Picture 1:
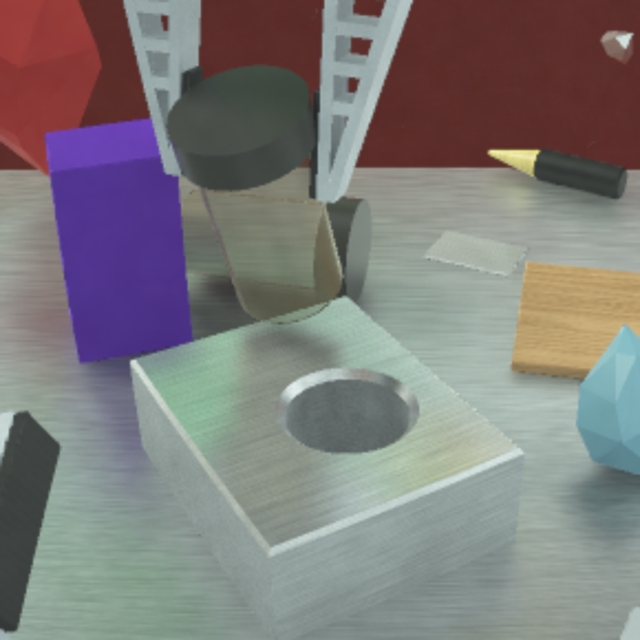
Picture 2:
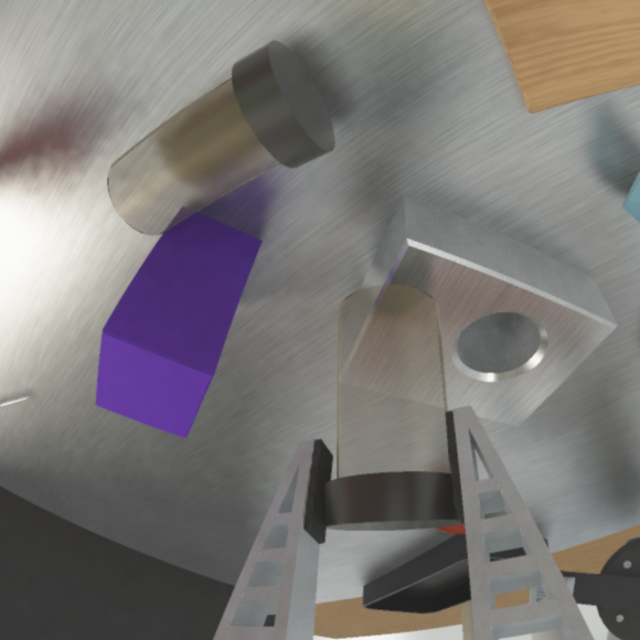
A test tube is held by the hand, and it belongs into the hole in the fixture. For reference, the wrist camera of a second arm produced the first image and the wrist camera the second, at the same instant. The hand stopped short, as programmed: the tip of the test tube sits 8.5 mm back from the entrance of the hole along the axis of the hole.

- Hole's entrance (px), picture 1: (347,408)
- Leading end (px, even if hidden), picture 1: (290,286)
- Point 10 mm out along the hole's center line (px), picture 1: (346,373)
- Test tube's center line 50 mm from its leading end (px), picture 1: (245,136)
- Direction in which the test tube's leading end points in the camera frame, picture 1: [0.11, 0.70, 0.70]
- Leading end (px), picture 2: (388,310)
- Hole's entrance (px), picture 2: (500,349)
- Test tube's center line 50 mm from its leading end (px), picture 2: (395,492)
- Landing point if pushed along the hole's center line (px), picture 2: (388,291)
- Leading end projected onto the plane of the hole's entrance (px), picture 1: (292,313)
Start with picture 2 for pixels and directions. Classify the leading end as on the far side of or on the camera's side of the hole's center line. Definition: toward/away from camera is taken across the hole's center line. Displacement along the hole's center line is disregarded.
Camera's side
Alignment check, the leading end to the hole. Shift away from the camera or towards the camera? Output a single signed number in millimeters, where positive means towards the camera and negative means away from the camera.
-30.7
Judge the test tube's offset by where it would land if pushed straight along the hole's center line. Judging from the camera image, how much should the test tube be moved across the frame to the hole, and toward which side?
32.0 mm toward the right
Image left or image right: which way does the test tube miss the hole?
Image left
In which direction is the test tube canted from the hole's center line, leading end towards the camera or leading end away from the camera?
Towards
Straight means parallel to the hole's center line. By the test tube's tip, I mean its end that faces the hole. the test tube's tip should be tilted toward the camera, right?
no
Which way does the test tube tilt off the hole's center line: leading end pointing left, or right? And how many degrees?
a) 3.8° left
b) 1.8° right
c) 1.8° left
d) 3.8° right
b
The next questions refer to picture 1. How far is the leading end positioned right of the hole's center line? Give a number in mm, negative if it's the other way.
-12.9
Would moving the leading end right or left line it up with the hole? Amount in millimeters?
Right, 12.9 mm
